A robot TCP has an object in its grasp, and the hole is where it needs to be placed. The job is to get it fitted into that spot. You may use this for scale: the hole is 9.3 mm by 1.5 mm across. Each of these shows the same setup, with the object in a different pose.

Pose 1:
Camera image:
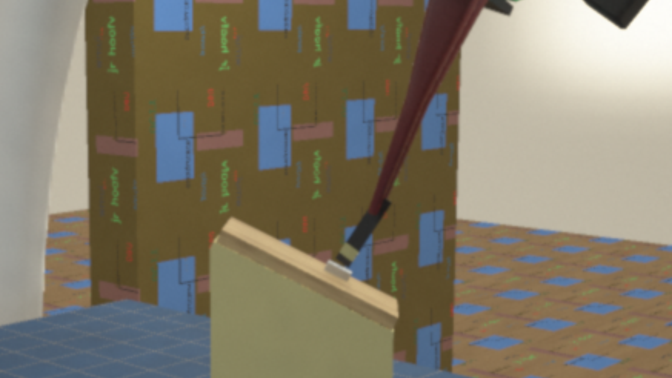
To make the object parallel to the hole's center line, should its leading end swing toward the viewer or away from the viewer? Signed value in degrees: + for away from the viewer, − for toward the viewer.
-2
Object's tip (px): [341, 263]
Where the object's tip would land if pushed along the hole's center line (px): [340, 266]

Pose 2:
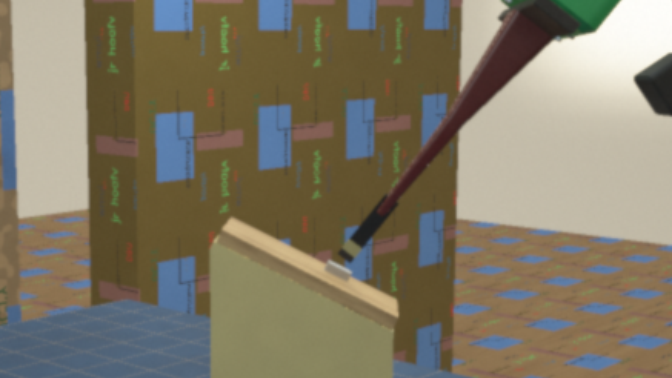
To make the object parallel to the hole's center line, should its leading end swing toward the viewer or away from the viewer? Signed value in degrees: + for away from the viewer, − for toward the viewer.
-3
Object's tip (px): [343, 258]
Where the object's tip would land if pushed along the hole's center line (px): [341, 263]

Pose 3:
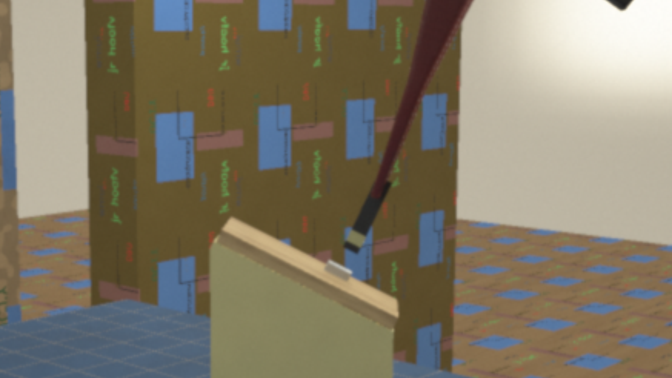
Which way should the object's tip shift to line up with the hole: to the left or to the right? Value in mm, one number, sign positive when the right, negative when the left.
-0.9
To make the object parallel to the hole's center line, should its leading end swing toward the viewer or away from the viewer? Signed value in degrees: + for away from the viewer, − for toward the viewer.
2
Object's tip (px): [350, 250]
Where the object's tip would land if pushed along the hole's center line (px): [341, 267]

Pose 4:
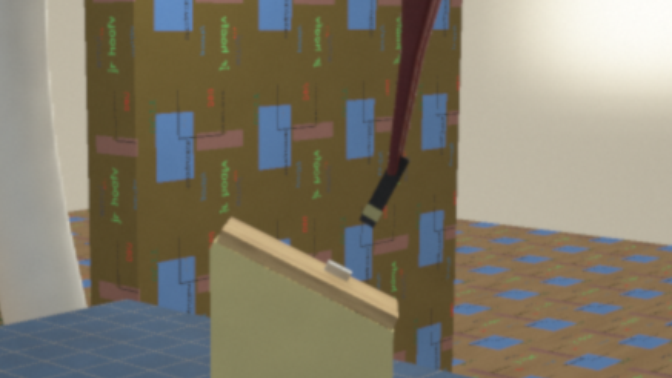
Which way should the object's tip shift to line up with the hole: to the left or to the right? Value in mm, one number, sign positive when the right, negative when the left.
-1.8
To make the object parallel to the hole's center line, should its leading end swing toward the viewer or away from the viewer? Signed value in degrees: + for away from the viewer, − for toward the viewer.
-11
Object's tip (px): [366, 224]
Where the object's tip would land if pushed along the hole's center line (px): [343, 267]

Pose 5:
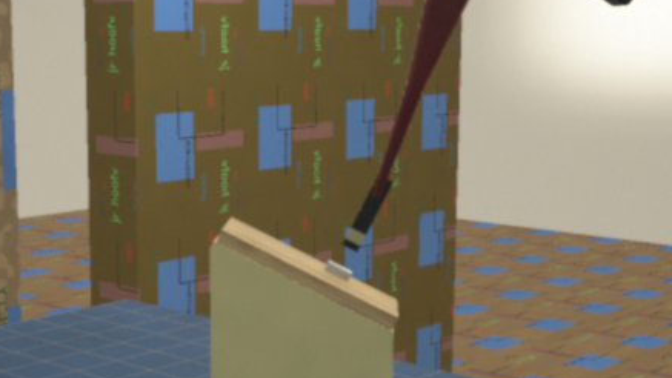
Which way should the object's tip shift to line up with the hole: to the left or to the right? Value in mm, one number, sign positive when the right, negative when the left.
0.0
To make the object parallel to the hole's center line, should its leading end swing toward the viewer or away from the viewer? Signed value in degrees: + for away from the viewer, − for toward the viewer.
0
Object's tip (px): [349, 248]
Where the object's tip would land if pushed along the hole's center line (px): [340, 266]

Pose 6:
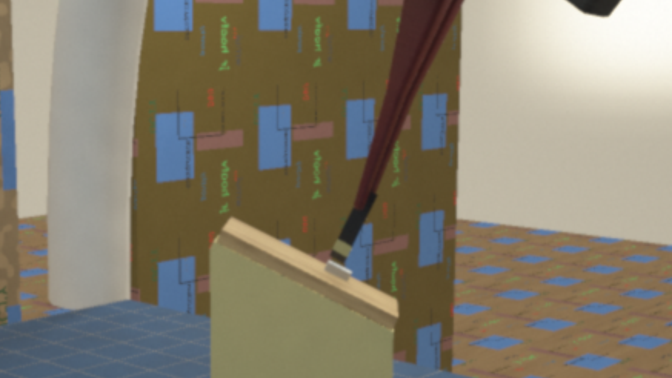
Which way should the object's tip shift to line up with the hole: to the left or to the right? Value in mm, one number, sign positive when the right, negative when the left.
3.2
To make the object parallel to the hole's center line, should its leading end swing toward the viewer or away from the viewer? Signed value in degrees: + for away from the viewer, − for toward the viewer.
-10
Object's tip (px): [336, 259]
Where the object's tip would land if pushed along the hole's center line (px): [334, 264]

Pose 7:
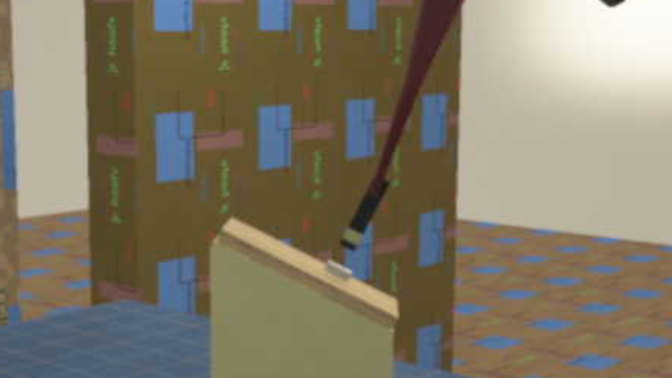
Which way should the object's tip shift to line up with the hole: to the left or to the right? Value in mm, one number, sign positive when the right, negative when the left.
1.3
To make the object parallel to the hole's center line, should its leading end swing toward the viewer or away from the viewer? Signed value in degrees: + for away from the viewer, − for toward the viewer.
-3
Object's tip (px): [346, 248]
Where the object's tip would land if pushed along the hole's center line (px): [337, 265]

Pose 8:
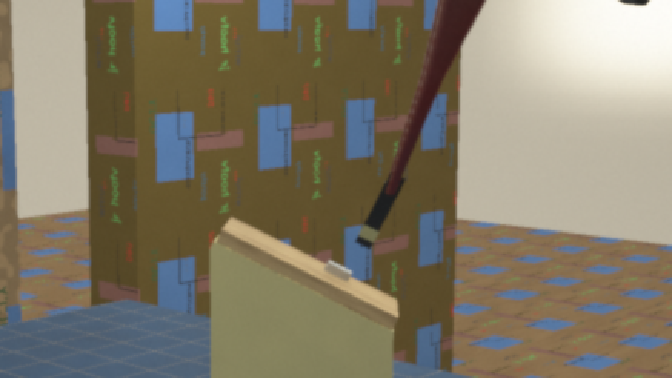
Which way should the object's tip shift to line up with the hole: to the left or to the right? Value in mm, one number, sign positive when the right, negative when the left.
-5.1
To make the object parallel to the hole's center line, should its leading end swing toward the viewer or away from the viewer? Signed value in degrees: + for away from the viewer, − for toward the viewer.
-3
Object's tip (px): [362, 245]
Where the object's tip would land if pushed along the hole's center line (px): [349, 271]
